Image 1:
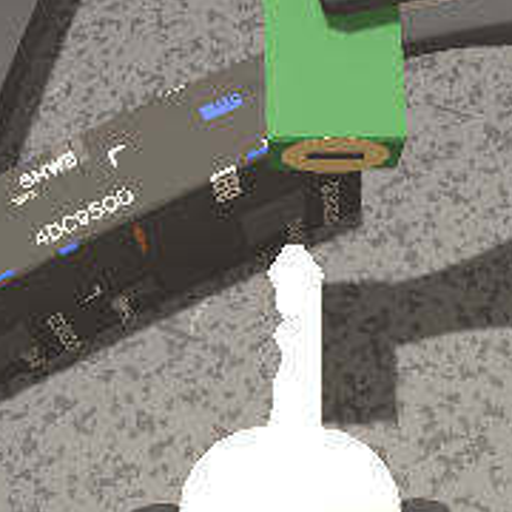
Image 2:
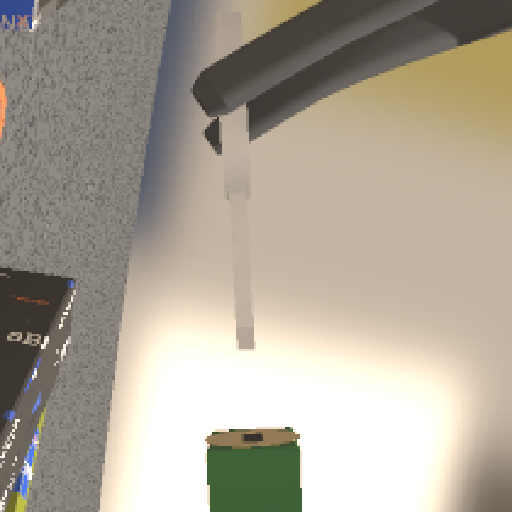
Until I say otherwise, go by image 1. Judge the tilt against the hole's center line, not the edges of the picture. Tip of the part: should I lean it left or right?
Left.
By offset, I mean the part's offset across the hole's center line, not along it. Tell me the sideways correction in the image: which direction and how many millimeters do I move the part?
Right, 4.9 mm
